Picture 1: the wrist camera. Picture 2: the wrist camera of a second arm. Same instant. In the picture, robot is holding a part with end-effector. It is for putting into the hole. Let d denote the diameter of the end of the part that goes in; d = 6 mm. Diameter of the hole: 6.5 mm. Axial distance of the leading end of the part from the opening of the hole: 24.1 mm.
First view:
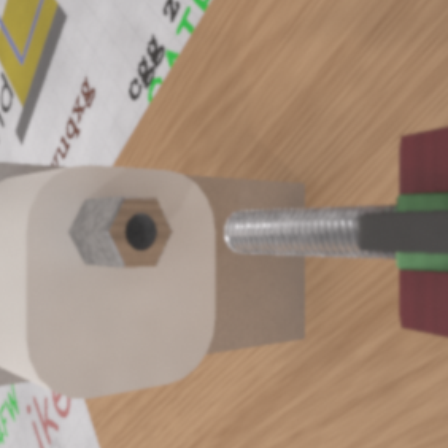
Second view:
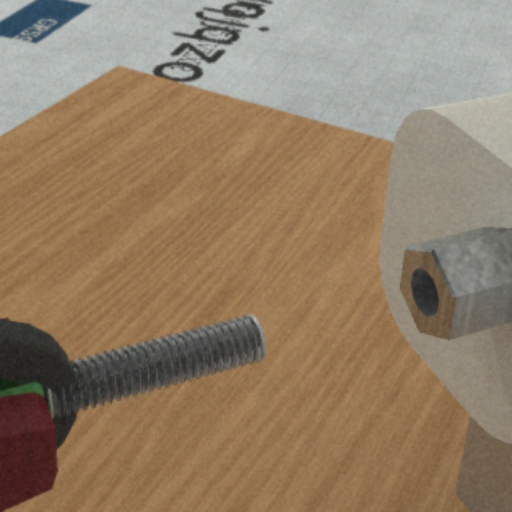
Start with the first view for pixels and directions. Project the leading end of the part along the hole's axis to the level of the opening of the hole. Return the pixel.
x=141, y=231
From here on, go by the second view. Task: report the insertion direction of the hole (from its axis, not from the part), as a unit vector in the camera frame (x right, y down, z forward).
[0.90, -0.15, 0.41]
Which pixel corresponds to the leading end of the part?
x=256, y=337
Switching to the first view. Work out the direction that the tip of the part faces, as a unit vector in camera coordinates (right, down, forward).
[-0.60, 0.00, 0.80]
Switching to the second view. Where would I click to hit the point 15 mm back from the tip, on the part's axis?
x=137, y=369
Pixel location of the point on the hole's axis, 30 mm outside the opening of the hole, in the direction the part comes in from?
x=211, y=349
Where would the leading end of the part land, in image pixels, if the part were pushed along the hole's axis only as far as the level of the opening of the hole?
x=424, y=292
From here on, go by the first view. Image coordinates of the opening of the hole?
x=141, y=231
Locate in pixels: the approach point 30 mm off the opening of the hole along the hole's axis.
x=270, y=231
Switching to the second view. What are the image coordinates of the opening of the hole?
x=424, y=292
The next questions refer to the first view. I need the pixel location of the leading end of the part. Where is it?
x=239, y=231
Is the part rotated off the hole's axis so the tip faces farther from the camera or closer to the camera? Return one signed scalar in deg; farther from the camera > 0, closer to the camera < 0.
0
